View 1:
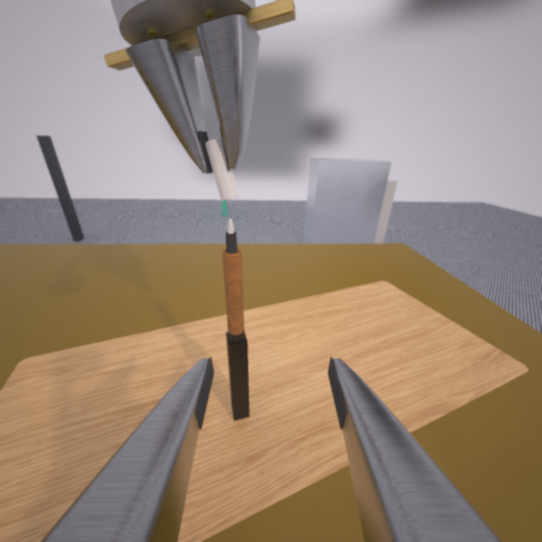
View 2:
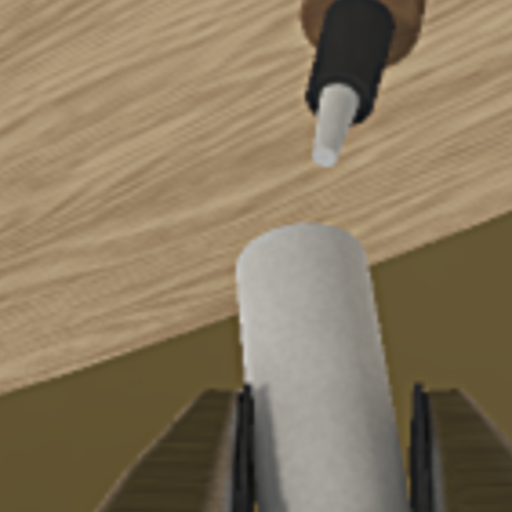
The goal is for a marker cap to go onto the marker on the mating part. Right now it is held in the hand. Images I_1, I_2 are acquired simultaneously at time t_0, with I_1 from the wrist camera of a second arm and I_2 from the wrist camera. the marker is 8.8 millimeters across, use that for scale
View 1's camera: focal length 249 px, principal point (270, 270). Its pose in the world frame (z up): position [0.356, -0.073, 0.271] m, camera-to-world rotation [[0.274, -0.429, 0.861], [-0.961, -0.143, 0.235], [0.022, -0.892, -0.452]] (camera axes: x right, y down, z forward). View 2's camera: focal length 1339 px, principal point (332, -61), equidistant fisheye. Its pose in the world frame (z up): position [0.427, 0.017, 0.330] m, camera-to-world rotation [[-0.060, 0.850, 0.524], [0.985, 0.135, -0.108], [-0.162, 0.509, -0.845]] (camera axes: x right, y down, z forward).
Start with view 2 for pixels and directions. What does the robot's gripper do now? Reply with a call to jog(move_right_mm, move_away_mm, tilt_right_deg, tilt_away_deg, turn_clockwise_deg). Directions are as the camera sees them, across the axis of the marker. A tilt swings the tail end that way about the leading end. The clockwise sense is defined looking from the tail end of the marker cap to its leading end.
jog(-0.5, -2.0, -17, -3, 0)
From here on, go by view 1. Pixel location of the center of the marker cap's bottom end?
(230, 198)
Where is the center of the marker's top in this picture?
(230, 219)
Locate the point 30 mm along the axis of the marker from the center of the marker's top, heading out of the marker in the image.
(228, 175)
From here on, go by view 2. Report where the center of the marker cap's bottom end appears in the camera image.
(301, 264)
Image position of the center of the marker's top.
(324, 157)
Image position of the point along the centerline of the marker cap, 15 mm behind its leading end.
(317, 386)
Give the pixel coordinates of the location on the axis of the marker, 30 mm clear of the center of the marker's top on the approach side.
(269, 366)
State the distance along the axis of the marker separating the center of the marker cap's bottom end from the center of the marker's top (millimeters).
14.3 mm
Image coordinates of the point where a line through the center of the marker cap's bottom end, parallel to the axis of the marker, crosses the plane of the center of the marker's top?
(325, 171)
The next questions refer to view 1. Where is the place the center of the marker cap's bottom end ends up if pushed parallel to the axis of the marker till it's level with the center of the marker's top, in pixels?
(231, 218)
